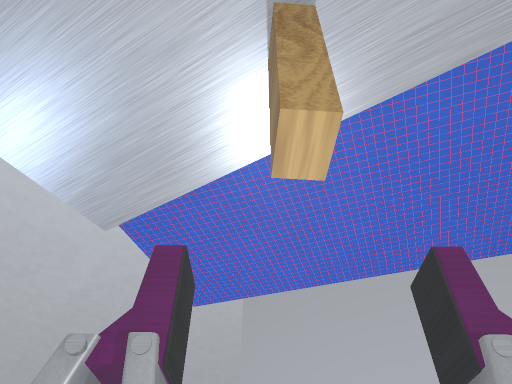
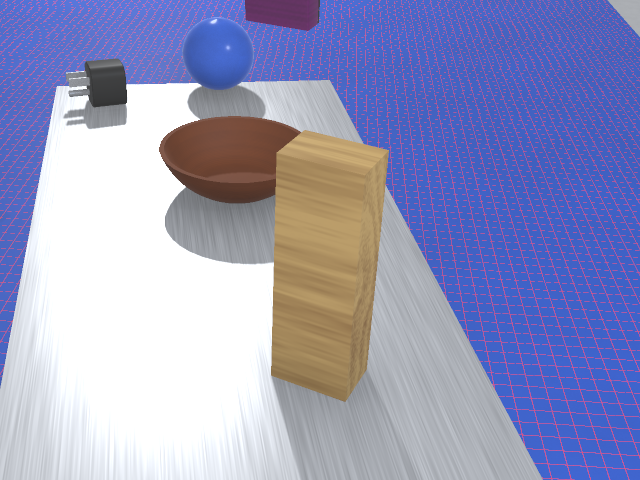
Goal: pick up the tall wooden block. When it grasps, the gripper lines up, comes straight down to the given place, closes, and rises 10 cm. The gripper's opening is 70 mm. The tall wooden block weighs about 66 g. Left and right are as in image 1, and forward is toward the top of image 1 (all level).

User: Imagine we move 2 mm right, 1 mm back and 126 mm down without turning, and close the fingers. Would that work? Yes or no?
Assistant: Yes

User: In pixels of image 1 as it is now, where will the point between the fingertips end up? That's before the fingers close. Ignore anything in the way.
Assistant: (290, 70)
